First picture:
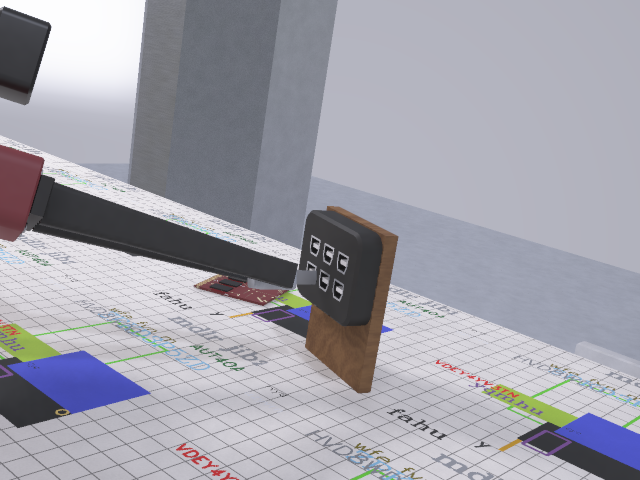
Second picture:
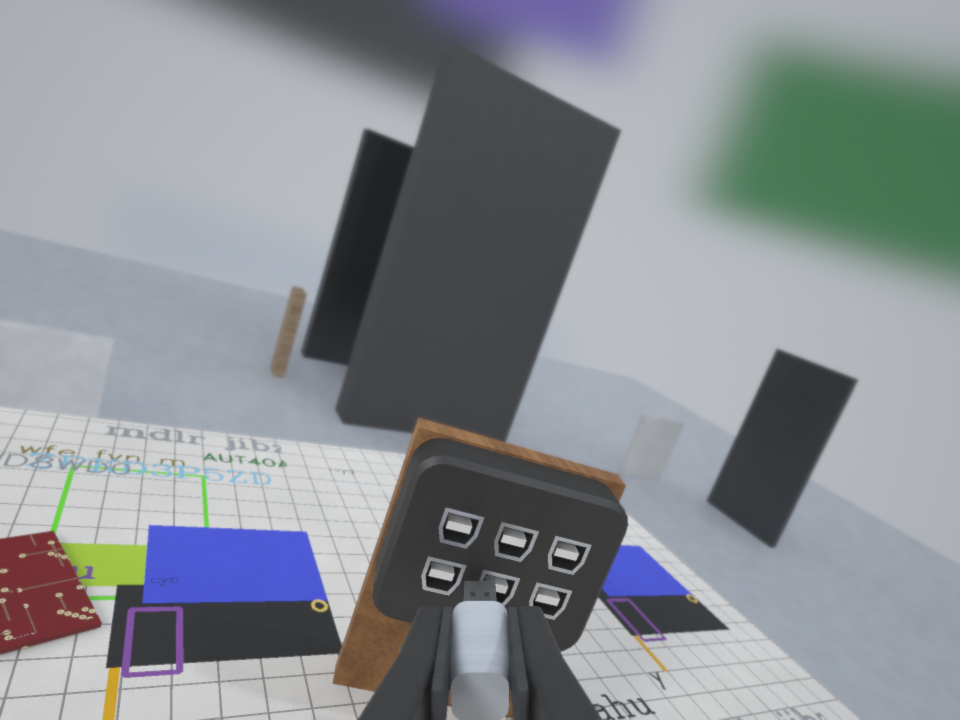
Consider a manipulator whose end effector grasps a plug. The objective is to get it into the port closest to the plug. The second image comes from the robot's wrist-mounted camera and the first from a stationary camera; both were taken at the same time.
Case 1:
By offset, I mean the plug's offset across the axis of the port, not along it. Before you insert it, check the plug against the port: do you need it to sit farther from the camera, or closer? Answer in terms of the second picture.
Farther
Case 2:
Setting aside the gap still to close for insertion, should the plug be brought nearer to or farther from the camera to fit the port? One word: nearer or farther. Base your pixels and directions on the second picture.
farther
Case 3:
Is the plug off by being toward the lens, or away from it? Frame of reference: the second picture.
Toward the lens, 2 mm.
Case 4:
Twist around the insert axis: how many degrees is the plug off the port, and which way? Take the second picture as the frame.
19°, counterclockwise
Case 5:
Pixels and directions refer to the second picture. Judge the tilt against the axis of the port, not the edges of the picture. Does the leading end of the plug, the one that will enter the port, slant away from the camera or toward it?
away
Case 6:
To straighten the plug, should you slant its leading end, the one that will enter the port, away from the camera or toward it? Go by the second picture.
toward
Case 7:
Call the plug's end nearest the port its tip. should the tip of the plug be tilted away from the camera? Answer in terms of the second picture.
no
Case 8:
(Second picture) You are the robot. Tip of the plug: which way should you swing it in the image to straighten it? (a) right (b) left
b
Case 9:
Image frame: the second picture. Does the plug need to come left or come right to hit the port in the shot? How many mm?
Right, 4 mm
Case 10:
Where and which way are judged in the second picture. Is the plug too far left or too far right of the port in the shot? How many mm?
Left, 4 mm
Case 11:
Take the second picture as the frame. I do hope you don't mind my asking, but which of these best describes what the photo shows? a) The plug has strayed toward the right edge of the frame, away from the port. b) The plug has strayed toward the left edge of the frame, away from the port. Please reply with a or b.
b
